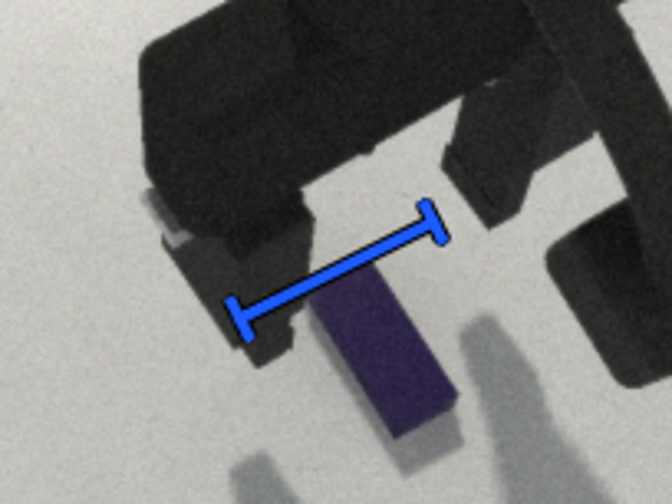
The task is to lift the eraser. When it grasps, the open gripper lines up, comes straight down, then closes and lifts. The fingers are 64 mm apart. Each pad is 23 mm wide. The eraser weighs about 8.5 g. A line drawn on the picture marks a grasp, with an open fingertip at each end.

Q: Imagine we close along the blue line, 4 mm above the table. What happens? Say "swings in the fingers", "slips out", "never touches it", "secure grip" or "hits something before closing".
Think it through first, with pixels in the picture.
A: Open fingertips: (239, 318) and (433, 221)
Way in: clear.
The fingers overlap it by 7 mm from their tips.
Width at the pads: 19 mm
Once gripped, the pads press on it head-on.
Weight: about 8.5 g
Center of mass: (379, 343), 21 mm horizontally from the middle of where it's gripped
The pads can hold that.
Answer: secure grip
